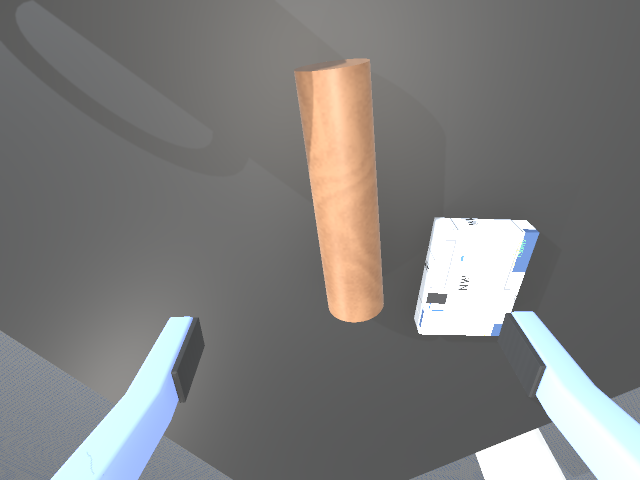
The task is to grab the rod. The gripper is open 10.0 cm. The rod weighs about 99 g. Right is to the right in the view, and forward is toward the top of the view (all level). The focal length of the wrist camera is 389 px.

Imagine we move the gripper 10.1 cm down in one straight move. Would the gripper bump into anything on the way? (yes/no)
no

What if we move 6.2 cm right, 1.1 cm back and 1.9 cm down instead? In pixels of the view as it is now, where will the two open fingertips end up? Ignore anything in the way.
[376, 316] and [631, 312]

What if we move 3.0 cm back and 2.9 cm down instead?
[229, 337] and [457, 333]
